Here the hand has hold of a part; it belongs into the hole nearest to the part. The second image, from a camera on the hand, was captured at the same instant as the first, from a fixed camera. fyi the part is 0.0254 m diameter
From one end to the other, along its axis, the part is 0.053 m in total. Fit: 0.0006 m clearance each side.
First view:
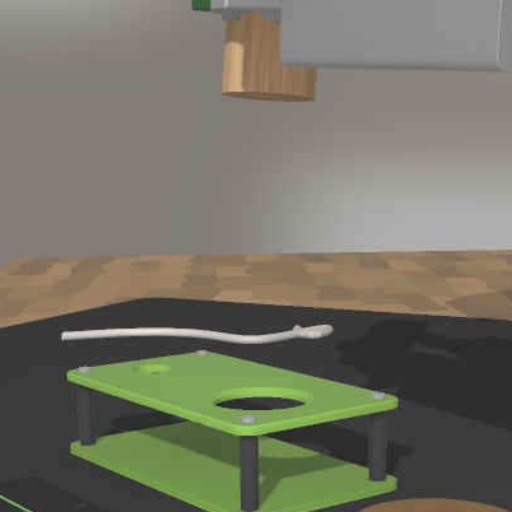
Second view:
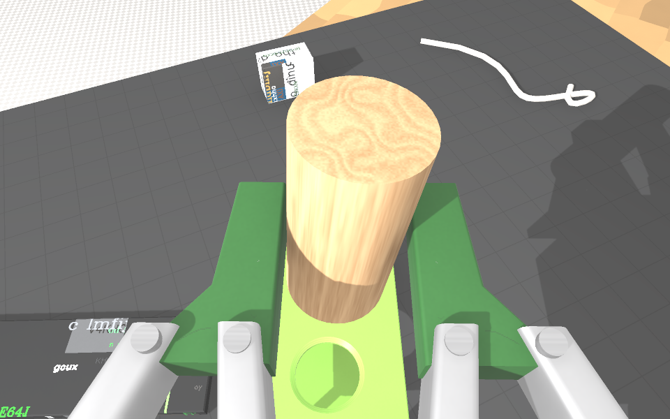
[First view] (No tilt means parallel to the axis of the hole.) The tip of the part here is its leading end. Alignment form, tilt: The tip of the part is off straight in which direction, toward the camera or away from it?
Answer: The tip is off straight by 3.3° toward the camera.
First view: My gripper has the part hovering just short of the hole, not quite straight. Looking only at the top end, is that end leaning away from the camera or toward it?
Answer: Away from the camera.
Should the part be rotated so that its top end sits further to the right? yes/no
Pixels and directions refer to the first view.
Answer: no
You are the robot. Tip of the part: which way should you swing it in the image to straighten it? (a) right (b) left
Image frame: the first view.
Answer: a
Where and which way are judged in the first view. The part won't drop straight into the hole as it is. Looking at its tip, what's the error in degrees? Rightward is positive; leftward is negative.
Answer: -4.6°
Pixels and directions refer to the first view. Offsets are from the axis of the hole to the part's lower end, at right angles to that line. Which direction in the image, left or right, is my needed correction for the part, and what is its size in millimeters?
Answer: Left, 3 mm
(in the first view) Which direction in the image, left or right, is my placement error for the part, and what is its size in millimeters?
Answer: Right, 3 mm
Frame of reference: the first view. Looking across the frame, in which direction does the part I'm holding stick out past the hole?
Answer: To the right.
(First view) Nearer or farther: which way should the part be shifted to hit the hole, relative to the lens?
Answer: Nearer
